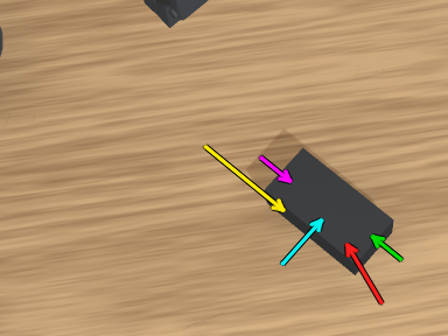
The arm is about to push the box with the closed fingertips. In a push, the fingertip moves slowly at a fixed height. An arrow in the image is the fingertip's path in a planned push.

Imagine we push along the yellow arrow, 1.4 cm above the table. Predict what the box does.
It slides, and turns counterclockwise by about 10° (seen from above).

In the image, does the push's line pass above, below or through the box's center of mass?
Below it

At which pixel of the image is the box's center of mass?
[328, 211]
